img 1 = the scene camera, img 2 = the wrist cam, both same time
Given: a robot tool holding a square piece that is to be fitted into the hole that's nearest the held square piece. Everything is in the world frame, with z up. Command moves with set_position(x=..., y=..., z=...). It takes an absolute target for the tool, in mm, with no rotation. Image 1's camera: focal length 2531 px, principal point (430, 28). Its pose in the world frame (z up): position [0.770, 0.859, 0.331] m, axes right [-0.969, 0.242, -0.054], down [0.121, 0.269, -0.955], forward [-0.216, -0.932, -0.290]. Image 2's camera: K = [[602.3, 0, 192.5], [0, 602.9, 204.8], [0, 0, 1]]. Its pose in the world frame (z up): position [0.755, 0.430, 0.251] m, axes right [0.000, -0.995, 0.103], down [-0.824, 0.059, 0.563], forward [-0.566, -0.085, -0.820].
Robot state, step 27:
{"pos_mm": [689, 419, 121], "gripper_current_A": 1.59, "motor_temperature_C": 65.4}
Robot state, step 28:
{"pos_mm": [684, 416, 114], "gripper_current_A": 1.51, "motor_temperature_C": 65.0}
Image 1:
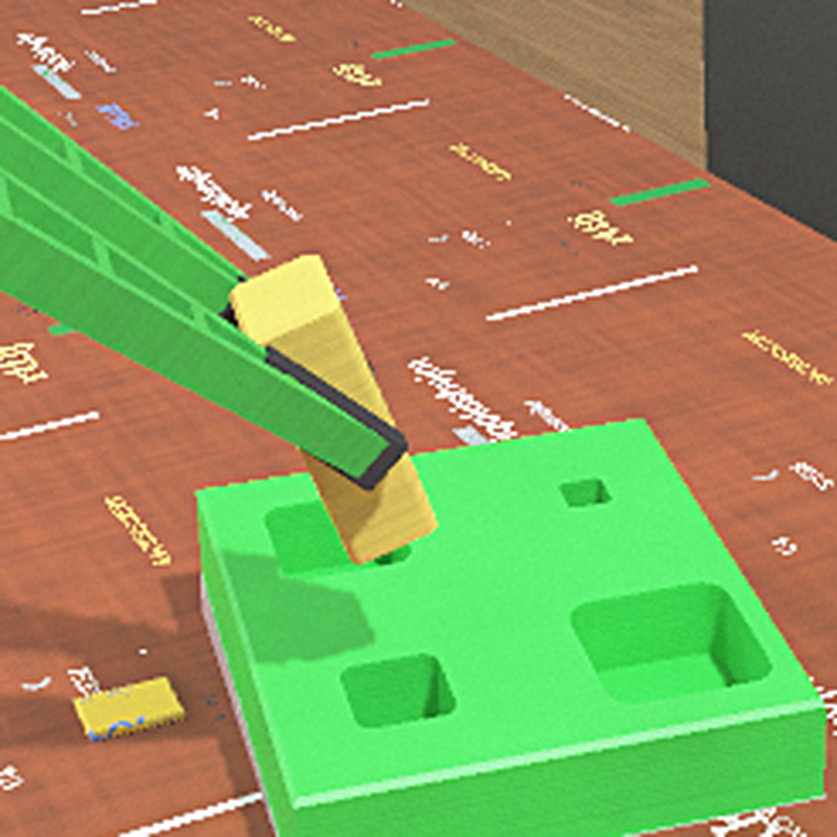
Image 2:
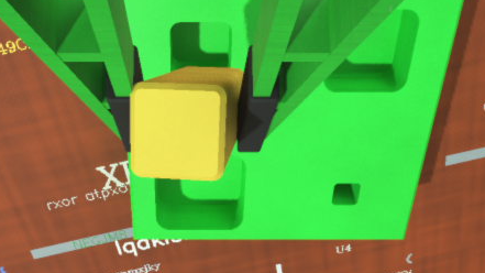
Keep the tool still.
set_position(x=684, y=416, z=114)
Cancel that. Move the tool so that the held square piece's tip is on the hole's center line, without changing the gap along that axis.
set_position(x=684, y=419, z=114)
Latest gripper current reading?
1.51 A
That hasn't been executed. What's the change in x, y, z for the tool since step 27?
[-5, -3, -7]
